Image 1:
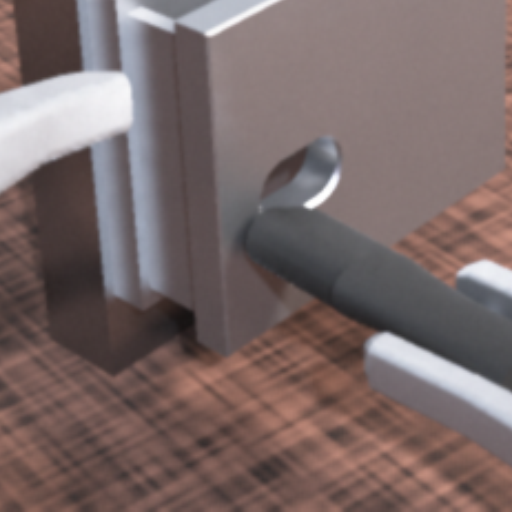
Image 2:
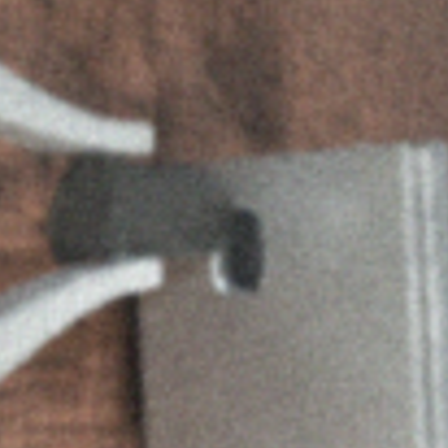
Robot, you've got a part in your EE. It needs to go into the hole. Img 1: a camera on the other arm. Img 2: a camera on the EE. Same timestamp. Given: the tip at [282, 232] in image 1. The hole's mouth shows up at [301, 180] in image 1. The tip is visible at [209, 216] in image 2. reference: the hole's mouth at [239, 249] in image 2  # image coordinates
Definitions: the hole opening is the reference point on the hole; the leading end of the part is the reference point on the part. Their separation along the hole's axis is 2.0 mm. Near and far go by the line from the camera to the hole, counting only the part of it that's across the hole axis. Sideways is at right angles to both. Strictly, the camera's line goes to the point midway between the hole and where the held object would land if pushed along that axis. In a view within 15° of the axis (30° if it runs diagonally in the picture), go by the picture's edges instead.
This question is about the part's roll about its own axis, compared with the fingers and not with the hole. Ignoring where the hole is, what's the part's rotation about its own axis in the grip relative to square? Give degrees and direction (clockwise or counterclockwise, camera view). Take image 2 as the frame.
24° clockwise

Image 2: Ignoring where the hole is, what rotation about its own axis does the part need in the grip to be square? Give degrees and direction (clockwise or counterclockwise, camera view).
24° counterclockwise

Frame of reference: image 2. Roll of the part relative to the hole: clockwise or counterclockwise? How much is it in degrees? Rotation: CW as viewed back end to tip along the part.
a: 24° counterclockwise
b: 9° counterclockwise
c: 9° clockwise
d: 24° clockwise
d

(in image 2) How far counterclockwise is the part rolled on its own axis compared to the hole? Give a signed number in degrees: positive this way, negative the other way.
-24

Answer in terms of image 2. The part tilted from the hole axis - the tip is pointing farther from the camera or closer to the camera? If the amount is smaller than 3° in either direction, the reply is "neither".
neither

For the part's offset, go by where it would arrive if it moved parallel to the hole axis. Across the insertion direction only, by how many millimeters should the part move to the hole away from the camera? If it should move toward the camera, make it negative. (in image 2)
-5 mm

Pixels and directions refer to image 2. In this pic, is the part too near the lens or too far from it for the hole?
Too far
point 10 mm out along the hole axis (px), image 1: [350, 203]
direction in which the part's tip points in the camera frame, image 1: [-0.64, -0.28, 0.72]
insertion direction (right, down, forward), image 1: [-0.67, -0.24, 0.70]
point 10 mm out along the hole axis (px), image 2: [220, 252]
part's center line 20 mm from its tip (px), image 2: [165, 213]
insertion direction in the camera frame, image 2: [0.45, -0.04, 0.89]
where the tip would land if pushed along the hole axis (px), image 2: [213, 215]
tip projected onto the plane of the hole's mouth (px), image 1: [272, 228]
